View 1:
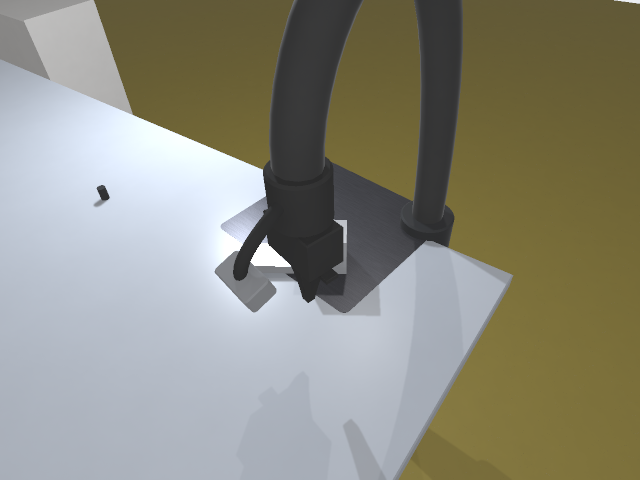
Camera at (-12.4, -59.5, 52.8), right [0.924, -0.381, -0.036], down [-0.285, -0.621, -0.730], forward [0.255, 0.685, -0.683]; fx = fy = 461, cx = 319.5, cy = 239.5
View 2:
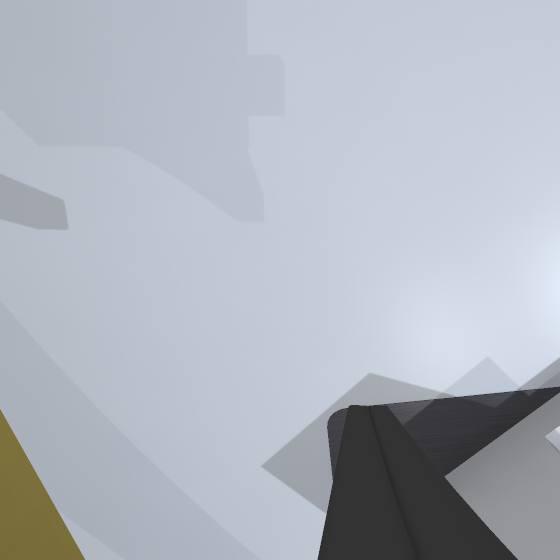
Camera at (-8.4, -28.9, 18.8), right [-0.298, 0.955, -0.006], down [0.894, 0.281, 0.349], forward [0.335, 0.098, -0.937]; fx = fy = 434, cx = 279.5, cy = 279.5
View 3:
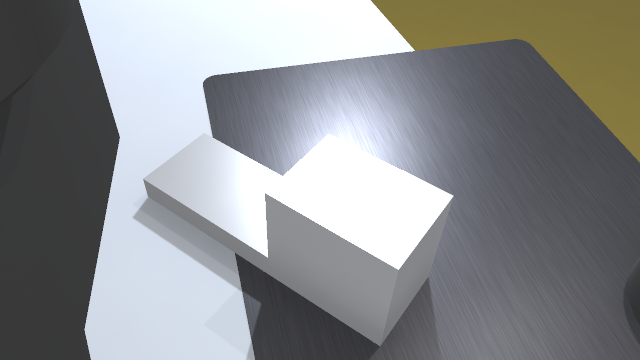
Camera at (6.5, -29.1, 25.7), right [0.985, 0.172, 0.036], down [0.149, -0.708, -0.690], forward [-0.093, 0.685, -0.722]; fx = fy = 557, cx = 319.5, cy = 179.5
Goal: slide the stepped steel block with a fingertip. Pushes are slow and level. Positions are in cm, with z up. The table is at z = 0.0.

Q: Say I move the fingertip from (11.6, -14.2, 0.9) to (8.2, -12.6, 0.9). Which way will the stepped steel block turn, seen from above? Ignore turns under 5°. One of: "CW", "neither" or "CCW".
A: neither
